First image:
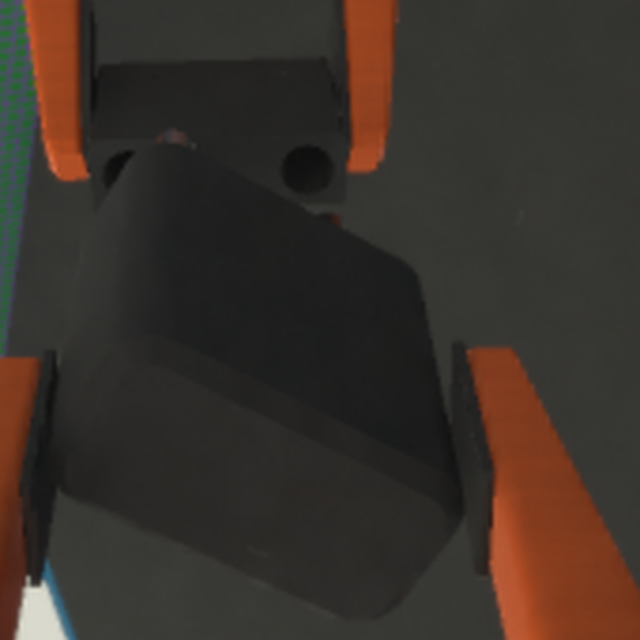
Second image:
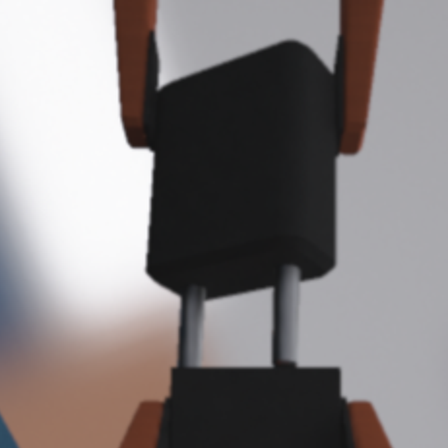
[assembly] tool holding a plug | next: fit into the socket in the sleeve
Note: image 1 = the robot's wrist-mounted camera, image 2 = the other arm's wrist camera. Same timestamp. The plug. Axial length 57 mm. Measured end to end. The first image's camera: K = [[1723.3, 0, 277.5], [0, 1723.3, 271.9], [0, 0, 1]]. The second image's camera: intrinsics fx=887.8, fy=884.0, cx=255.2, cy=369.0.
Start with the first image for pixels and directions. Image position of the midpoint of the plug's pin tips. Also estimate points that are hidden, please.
(251, 188)
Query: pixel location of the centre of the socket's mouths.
(218, 173)
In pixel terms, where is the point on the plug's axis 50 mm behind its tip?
(256, 450)
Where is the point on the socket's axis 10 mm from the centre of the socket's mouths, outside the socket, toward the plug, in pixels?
(220, 212)
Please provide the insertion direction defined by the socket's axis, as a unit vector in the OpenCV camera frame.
[-0.05, -0.45, 0.89]
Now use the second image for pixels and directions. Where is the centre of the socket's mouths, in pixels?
(255, 373)
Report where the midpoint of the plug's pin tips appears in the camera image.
(235, 374)
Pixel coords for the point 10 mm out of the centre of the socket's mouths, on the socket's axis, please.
(255, 316)
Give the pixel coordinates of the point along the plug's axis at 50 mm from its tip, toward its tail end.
(244, 112)
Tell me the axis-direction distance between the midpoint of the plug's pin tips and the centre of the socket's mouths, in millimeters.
0.3 mm
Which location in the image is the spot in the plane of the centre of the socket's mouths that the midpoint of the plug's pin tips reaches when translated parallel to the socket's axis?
(235, 376)
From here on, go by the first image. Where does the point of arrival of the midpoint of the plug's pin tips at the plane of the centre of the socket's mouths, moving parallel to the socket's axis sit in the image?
(251, 187)
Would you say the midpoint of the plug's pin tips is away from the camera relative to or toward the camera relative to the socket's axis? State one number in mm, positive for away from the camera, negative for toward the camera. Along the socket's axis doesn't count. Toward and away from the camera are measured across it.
1.9
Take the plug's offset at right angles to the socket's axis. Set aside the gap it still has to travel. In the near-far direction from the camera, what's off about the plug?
It's too far from the camera.
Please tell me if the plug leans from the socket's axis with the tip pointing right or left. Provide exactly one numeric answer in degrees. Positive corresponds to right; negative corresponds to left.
2
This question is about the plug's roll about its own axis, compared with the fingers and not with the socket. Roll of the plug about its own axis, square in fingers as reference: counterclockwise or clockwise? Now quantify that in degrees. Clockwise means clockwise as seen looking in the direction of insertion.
clockwise, 31°
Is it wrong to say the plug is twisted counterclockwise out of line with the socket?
Yes
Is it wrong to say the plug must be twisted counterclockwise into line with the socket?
No
